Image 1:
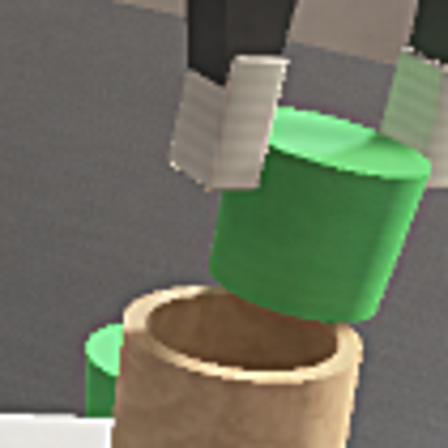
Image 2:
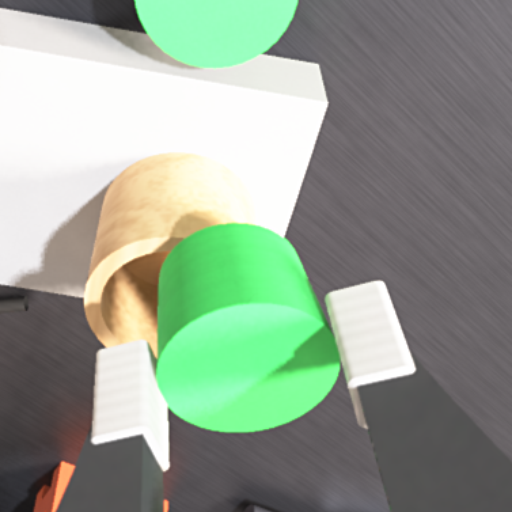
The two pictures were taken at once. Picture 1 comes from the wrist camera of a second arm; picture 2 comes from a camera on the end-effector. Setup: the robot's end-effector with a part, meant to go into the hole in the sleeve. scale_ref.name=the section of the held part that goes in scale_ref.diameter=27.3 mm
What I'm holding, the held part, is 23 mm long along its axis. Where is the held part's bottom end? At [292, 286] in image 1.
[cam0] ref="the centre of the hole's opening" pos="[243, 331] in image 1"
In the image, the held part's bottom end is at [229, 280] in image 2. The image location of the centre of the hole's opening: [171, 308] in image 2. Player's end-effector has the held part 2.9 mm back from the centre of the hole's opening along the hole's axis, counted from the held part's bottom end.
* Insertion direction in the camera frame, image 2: [0.08, -0.62, 0.78]
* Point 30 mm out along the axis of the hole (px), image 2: [163, 430]
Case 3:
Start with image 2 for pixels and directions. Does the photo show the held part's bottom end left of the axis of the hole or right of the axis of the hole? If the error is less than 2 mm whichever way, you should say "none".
Right
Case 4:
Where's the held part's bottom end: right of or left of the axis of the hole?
Right
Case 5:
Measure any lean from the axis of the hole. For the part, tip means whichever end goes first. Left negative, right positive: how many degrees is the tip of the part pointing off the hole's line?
-6.8°
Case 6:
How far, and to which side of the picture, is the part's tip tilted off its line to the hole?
6.8° to the left
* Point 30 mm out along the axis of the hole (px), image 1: [273, 126]
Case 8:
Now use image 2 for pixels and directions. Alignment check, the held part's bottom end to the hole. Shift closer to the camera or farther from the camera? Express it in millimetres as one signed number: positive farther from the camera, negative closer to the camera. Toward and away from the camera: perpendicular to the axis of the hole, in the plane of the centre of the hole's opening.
10
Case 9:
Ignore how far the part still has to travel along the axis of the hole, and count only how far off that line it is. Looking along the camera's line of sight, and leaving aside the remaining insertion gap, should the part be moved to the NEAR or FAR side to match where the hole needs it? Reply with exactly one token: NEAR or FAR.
FAR
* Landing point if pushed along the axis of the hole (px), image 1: [289, 304]
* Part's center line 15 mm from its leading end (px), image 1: [319, 191]
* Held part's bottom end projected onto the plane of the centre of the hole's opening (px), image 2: [229, 270]
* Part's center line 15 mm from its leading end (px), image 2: [241, 338]
